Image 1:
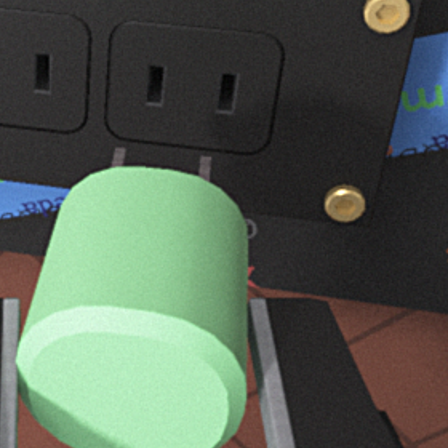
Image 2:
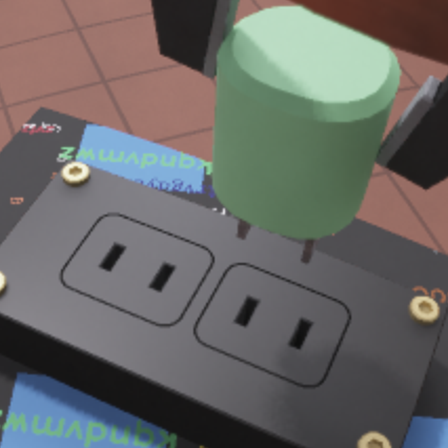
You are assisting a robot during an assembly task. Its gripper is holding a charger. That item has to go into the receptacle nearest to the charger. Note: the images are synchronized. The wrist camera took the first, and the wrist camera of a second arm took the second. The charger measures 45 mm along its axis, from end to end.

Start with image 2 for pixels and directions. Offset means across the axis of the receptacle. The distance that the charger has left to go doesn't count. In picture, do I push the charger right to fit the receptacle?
Yes
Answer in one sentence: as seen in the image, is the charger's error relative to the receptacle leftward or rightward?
Its error is leftward.
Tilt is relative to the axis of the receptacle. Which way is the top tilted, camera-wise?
Toward the camera.
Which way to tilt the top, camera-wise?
Away from the camera.
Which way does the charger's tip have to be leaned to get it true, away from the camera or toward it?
Toward
